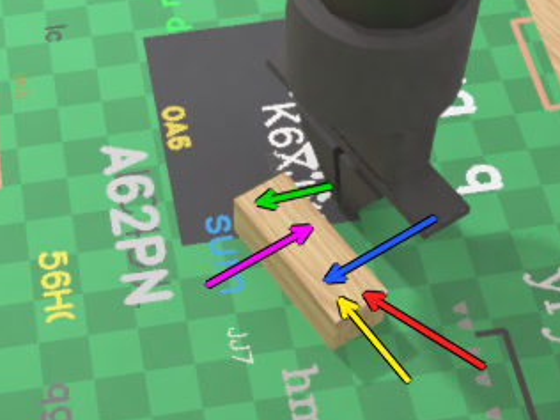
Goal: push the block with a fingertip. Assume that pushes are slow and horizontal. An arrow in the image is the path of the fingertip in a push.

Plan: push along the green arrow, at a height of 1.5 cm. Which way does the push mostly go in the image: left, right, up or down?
left

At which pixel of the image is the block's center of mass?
(307, 259)

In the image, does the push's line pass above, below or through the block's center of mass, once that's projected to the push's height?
Above it

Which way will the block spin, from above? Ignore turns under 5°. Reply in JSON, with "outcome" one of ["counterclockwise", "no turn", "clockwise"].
{"outcome": "counterclockwise"}
